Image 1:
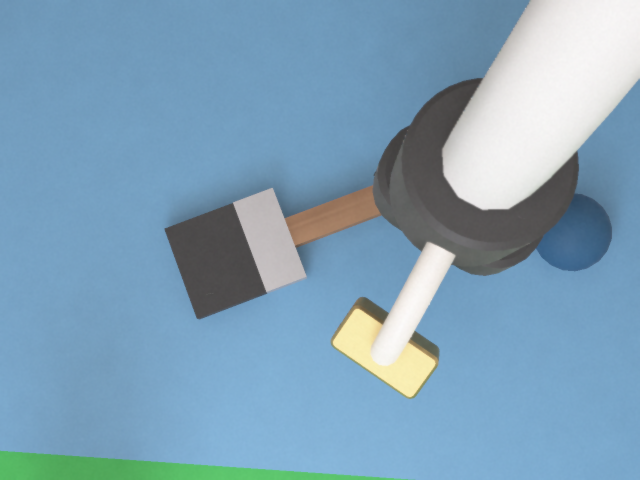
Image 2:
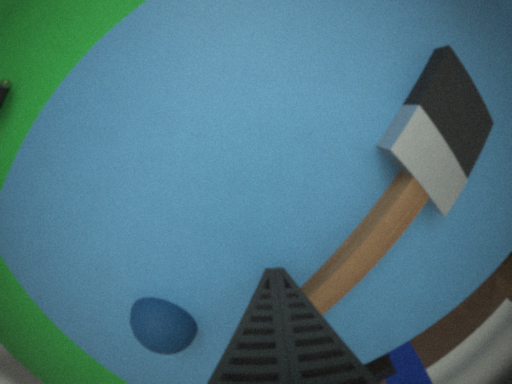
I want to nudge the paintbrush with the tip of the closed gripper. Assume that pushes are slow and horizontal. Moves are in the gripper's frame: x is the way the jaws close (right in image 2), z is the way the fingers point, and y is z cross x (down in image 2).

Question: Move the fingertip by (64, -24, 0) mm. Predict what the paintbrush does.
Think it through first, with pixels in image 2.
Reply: The push goes from (274, 275) to (393, 227).
In image 2, it goes mostly right.
The center of mass is at (423, 171).
The push's line passes below the center of mass.
Pushing right, below the center of mass, turns it counterclockwise.
Answer: It slides, and turns counterclockwise by about 20° (seen from above).

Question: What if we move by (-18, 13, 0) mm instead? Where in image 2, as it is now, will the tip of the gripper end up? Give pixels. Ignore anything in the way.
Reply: (240, 294)
